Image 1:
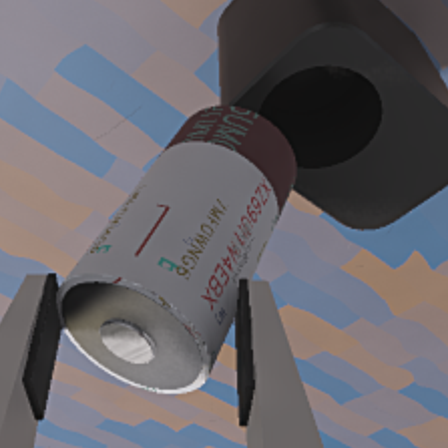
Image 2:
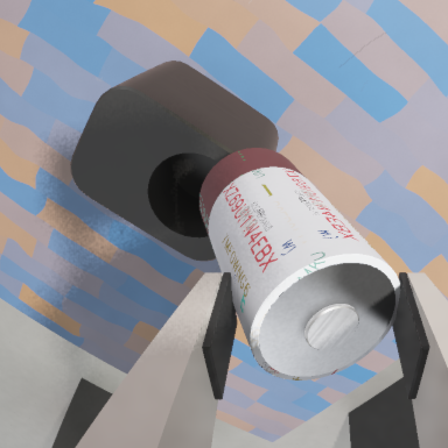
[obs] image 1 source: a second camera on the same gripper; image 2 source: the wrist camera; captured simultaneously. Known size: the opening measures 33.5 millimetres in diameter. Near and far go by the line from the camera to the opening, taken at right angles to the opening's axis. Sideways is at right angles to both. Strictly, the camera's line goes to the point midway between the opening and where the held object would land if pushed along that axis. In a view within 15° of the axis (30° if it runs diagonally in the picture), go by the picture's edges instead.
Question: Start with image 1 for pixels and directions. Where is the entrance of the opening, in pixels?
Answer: (319,120)

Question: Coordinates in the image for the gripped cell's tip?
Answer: (235,160)

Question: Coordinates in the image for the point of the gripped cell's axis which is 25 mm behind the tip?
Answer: (199,219)

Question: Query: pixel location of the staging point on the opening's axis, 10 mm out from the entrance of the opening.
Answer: (324,142)

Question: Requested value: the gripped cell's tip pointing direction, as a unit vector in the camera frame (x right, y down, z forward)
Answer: [0.39, -0.59, 0.71]

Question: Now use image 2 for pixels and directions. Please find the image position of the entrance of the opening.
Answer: (192,197)

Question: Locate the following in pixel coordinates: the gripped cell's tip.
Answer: (251,197)

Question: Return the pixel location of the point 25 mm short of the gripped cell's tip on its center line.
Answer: (275,236)

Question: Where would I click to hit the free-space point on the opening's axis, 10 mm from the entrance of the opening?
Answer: (185,210)

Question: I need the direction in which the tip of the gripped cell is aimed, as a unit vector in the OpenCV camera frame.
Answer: [-0.37, -0.56, 0.74]

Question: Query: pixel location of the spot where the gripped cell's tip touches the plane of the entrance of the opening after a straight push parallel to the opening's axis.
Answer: (255,181)

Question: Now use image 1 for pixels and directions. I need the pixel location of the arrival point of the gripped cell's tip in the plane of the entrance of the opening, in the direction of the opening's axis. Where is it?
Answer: (233,133)

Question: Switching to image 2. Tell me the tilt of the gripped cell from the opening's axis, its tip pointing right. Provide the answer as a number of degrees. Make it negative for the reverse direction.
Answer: -19

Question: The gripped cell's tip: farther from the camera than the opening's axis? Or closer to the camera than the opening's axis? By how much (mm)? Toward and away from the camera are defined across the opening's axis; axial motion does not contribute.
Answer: 14.9 mm closer

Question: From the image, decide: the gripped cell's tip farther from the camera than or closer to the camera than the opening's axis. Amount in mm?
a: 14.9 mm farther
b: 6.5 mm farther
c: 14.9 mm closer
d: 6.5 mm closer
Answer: c
